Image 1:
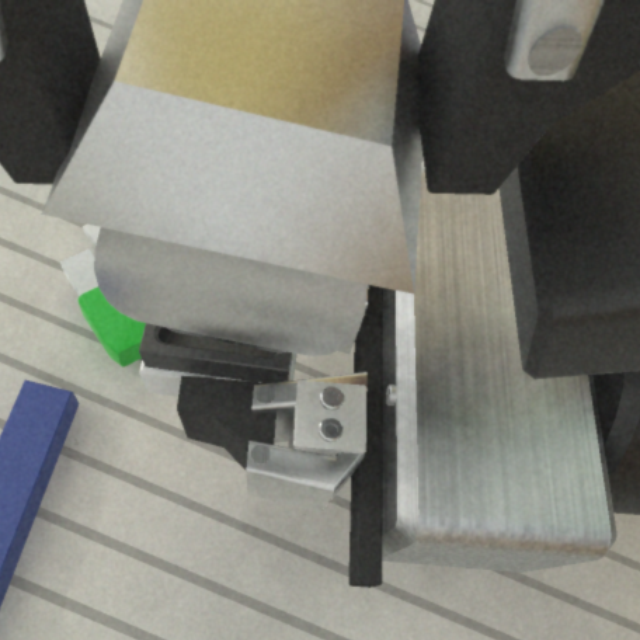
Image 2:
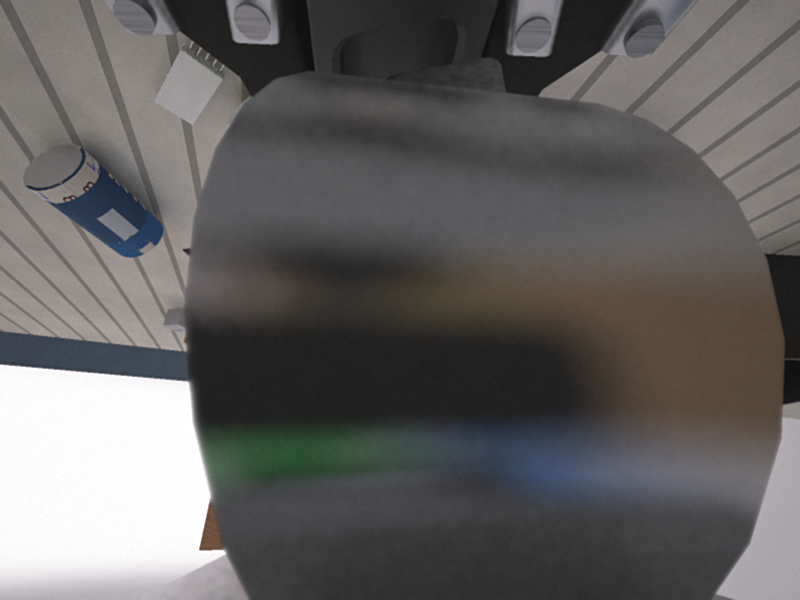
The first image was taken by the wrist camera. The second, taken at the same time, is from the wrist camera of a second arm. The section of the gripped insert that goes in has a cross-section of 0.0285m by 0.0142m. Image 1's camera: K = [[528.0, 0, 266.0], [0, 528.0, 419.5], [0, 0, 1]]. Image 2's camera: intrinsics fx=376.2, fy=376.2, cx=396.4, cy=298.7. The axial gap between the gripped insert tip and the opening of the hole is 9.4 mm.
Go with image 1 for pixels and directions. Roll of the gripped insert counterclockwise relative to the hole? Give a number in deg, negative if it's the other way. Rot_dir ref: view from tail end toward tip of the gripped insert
-1
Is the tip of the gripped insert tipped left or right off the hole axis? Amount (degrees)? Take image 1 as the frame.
left, 6 degrees
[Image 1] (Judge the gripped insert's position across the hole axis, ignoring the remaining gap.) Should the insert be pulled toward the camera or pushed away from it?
pushed
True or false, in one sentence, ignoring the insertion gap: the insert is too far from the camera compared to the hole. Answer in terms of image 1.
False, it is not too far from the camera.
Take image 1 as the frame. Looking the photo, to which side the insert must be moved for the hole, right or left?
Left
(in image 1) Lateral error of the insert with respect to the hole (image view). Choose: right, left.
Right
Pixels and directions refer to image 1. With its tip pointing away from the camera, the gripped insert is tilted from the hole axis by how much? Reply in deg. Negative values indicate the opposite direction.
1
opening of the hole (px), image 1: (221, 320)
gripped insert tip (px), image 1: (231, 317)
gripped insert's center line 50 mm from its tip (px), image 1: (258, 137)
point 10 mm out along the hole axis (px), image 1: (219, 298)
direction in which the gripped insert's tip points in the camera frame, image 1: [-0.14, 0.33, 0.93]
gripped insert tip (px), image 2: (421, 149)
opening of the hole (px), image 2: (391, 116)
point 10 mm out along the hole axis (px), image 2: (389, 167)
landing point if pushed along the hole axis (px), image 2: (421, 99)
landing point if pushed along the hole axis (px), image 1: (232, 337)
